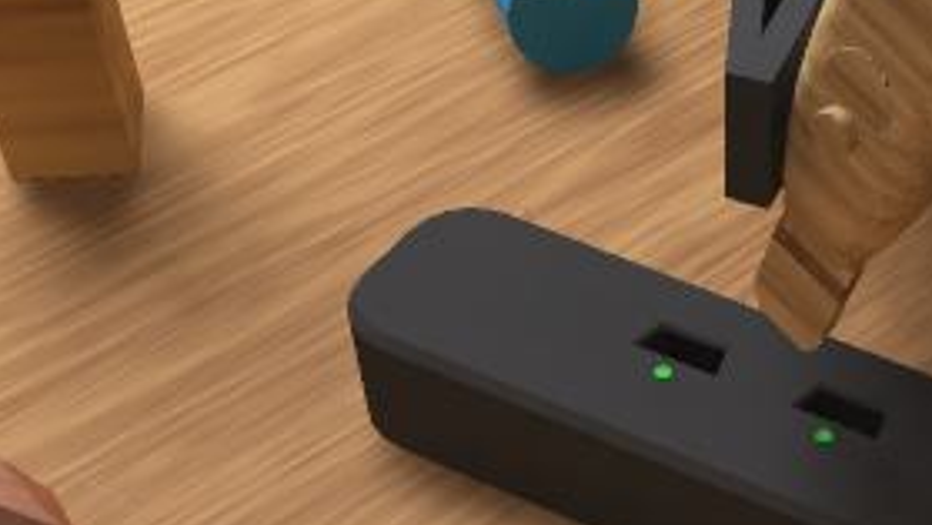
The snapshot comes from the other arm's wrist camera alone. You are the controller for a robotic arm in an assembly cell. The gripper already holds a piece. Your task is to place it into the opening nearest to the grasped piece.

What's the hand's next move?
Tilt the piece's rear end 16° left and 8° away from the camera, pivoting on its lower end. Twist it 15° counterclockwise, as seen from its rear end. Move the piece 6.9 mm right and 1.7 mm away from the camera. Then push it straight in.
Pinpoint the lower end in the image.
(789, 324)
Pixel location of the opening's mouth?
(845, 409)
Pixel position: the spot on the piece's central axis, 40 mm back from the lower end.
(913, 56)
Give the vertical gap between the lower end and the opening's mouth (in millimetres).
14.0 mm
